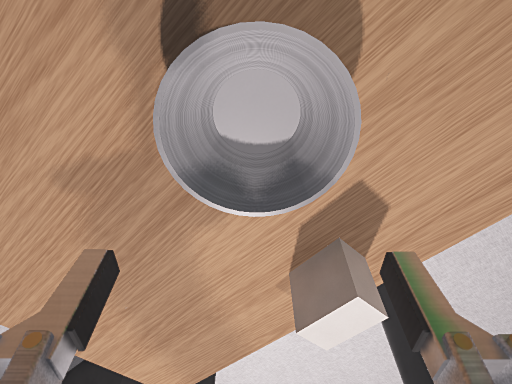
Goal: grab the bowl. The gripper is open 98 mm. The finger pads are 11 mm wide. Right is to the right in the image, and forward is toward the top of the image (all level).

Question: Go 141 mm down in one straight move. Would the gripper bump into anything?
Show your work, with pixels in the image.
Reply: Path of the gripper's tip: (250, 261) to (251, 117)
Height above the table: 126 mm to -15 mm
After 89 mm, a finger hits the bowl at (167, 157).
Answer: Yes.
